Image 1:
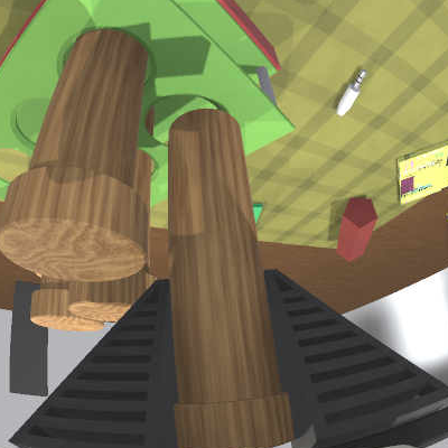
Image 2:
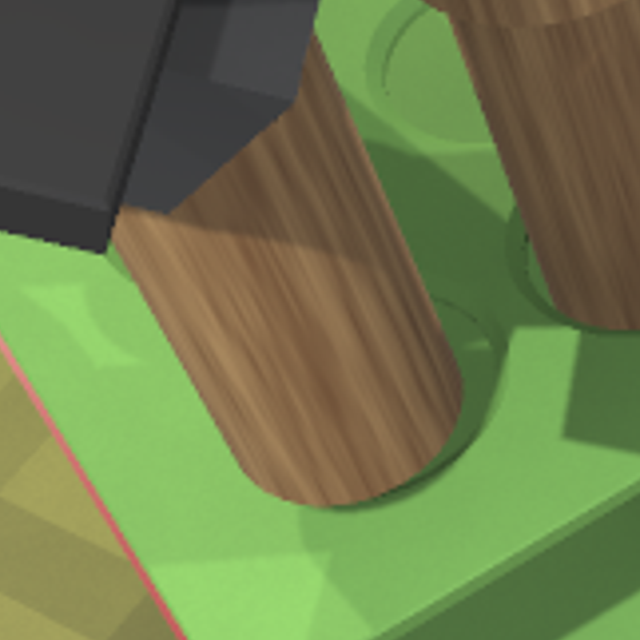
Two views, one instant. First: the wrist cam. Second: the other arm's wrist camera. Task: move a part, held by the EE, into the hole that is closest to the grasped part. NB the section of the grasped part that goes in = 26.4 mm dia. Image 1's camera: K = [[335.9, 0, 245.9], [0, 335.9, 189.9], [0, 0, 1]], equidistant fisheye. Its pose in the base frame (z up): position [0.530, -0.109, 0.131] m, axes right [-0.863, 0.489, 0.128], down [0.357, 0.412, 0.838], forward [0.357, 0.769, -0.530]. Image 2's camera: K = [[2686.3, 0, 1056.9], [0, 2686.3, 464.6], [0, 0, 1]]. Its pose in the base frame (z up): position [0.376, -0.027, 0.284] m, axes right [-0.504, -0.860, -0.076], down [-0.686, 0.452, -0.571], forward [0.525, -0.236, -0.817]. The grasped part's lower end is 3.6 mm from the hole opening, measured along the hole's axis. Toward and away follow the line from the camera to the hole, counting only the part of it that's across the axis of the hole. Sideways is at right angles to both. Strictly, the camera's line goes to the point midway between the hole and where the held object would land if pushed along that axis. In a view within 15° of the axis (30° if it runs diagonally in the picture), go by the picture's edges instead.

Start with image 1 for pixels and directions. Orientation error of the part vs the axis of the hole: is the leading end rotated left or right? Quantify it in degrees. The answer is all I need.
0.0 degrees

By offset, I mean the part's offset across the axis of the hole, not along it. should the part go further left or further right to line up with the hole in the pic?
further left

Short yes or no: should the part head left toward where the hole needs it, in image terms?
Yes

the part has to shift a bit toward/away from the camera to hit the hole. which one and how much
away, 1 mm

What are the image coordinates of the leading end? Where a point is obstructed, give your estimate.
(204, 130)

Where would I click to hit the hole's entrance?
(183, 126)

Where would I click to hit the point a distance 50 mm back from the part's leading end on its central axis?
(214, 260)

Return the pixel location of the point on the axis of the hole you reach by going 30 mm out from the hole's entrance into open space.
(184, 194)

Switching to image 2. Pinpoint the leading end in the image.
(351, 419)

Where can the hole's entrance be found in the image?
(366, 382)

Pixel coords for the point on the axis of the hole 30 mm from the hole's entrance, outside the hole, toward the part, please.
(285, 214)

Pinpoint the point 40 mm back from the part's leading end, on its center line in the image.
(235, 185)

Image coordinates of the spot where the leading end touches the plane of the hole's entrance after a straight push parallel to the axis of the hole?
(360, 437)

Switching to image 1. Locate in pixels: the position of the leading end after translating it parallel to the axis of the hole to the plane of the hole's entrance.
(203, 123)

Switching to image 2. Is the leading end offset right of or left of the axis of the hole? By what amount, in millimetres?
Left, 3 mm

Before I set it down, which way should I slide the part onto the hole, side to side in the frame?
Right
